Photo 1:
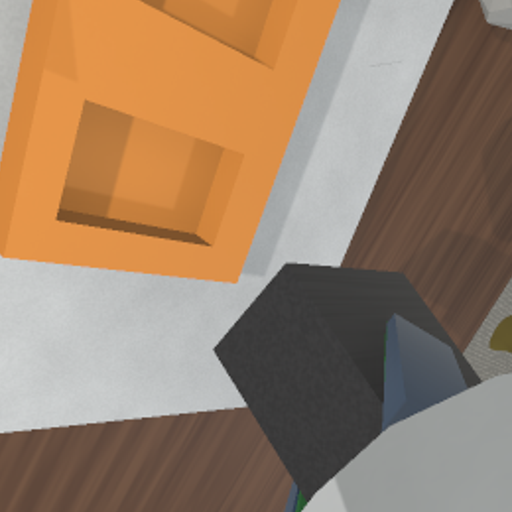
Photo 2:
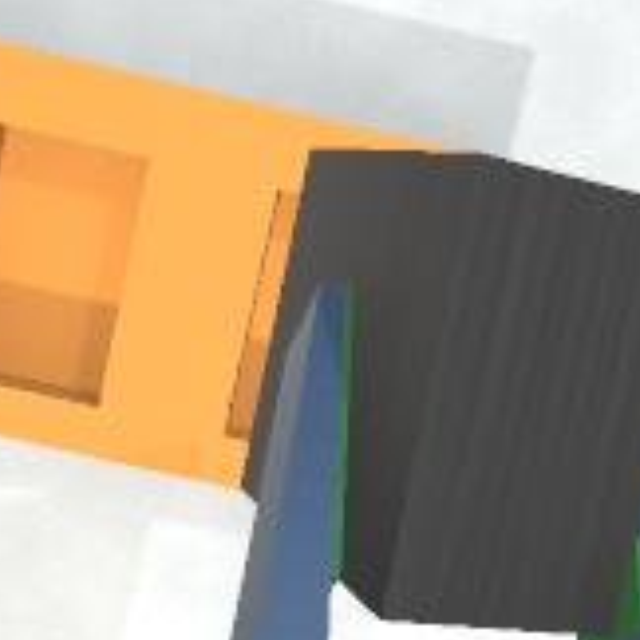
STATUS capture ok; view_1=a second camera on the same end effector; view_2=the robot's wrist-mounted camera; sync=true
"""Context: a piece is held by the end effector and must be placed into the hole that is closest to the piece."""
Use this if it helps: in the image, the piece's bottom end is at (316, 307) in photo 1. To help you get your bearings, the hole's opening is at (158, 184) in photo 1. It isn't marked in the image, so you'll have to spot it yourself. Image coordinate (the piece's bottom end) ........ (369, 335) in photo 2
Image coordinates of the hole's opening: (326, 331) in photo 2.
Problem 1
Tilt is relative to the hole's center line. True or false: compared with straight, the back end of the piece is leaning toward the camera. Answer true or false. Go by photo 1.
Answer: false
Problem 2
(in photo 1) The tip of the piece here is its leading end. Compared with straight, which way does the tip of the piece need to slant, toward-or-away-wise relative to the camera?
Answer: Away from the camera
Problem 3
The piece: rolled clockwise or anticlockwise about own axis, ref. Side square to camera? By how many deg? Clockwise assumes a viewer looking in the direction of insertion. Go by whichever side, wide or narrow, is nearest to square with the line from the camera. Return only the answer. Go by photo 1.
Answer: anticlockwise, 31°
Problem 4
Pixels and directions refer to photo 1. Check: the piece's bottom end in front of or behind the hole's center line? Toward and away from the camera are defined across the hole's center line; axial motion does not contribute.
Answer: behind
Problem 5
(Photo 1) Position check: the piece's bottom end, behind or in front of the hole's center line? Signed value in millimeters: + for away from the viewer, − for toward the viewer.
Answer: 10.2
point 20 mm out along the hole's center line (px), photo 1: (207, 219)
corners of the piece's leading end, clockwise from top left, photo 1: (286, 261), (402, 272), (336, 338), (212, 349)
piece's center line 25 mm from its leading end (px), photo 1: (379, 401)
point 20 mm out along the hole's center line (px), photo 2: (322, 353)
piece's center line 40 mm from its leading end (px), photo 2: (533, 401)
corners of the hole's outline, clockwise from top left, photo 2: (278, 188), (433, 225), (373, 470), (222, 435)
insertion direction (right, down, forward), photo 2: [0.00, -0.15, 0.99]
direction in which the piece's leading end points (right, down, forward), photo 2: [-0.38, -0.14, 0.91]
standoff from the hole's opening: 50.2 mm
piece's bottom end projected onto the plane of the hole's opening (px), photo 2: (368, 285)
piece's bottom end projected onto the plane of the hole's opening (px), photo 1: (184, 211)
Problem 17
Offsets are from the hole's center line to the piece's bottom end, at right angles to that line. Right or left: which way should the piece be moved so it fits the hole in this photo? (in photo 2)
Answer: left
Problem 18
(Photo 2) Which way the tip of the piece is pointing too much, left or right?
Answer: It points too much to the left.
